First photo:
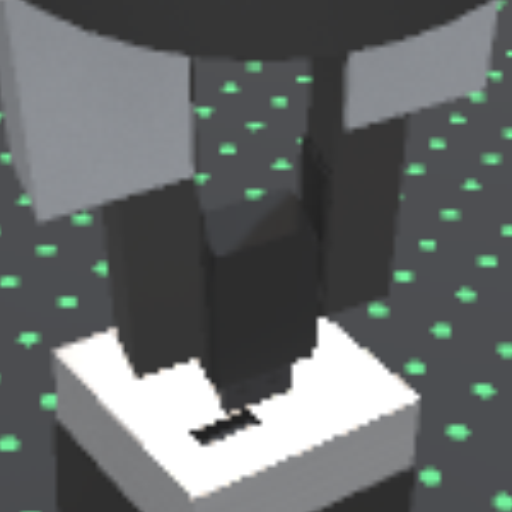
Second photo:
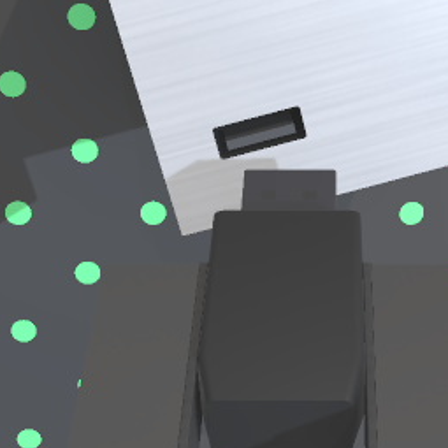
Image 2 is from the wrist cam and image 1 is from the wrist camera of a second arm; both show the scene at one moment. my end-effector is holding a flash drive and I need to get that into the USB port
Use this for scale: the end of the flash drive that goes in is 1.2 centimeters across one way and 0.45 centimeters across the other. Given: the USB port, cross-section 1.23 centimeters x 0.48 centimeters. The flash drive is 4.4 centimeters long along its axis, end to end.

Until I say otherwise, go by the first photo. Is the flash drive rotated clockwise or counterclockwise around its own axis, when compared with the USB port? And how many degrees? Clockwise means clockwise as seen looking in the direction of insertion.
Clockwise, 12°
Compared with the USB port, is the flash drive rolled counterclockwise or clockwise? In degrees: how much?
Clockwise, 12°
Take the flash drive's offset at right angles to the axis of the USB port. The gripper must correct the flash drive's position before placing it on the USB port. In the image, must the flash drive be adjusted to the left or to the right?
To the left
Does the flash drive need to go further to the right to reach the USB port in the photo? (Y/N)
N
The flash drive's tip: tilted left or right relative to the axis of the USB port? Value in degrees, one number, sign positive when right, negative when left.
1
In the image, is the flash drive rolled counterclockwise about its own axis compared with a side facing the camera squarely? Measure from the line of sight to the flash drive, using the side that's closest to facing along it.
Yes
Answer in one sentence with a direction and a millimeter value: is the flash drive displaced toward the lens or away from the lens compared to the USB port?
It is displaced 2.2 mm toward the lens.
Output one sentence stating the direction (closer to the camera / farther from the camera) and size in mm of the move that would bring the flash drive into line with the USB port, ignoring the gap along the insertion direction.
Move it 2.2 mm farther from the camera.
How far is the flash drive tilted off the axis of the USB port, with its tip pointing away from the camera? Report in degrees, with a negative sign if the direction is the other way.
16
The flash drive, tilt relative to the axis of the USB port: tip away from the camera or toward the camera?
Away
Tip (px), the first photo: [253, 394]
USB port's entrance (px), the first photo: [226, 427]
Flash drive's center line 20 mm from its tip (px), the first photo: [253, 320]
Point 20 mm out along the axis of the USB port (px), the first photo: [229, 332]
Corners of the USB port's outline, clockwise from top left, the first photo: [188, 432], [248, 407], [263, 422], [203, 447]
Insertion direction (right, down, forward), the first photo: [-0.06, 0.83, 0.56]
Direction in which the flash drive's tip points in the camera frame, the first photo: [-0.04, 0.64, 0.77]
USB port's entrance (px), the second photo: [259, 132]
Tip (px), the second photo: [290, 182]
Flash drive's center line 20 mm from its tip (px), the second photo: [286, 282]
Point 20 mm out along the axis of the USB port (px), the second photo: [274, 188]
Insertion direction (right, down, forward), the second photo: [-0.14, -0.44, 0.89]
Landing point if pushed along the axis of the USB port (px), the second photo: [283, 157]
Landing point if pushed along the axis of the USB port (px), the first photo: [251, 436]
